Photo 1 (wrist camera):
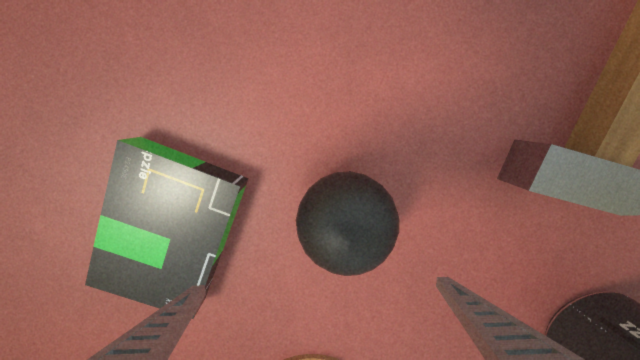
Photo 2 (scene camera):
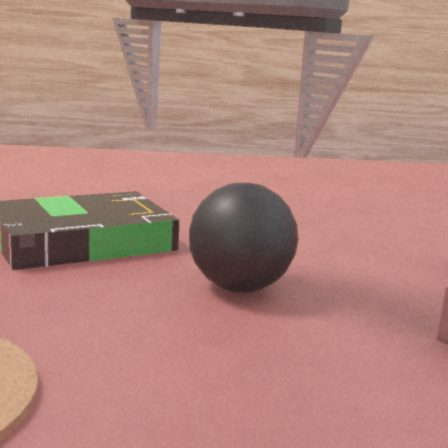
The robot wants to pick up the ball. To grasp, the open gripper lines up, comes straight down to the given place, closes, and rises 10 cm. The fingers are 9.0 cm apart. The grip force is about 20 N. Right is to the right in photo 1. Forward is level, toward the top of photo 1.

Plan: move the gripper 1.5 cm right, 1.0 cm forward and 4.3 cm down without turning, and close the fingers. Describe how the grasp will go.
It's held firmly, and lifts cleanly.
